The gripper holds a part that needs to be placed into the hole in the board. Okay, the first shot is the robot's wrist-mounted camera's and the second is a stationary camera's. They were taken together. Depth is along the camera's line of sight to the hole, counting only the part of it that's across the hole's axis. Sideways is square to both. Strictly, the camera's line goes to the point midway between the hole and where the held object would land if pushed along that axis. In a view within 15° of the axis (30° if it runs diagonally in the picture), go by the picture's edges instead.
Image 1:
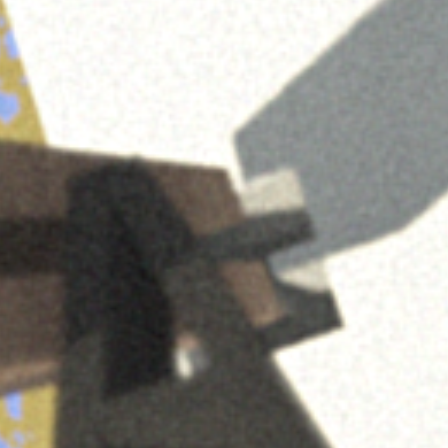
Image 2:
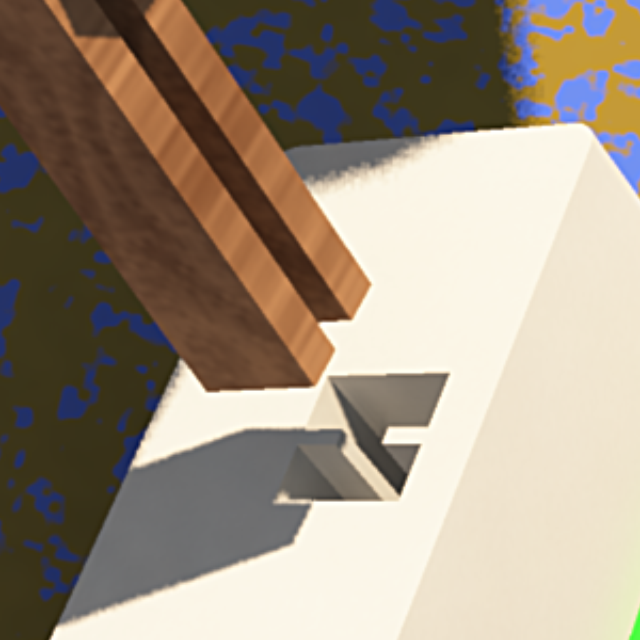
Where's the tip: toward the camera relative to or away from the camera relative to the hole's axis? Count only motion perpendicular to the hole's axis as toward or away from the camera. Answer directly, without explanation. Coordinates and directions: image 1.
Away
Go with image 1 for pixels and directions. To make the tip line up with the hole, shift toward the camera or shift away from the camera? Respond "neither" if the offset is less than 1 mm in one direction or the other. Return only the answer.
neither
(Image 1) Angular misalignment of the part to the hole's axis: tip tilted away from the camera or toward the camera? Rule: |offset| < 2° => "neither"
Away
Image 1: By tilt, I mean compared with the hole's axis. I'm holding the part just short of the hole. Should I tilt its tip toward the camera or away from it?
Toward the camera.
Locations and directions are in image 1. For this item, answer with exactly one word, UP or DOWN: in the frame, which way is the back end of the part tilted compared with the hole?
DOWN
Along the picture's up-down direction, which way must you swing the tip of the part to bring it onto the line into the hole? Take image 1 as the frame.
Downward
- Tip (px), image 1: (182, 267)
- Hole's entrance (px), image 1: (242, 276)
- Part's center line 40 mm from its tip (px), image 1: (13, 278)
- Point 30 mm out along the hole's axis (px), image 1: (118, 239)
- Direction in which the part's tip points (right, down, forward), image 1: [0.31, 0.05, 0.95]
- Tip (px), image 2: (289, 338)
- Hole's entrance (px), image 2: (362, 436)
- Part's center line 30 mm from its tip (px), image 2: (99, 65)
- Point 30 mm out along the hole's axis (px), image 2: (171, 209)
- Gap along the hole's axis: 13 mm
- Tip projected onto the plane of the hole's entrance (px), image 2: (370, 435)
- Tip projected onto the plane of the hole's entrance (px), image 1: (233, 281)
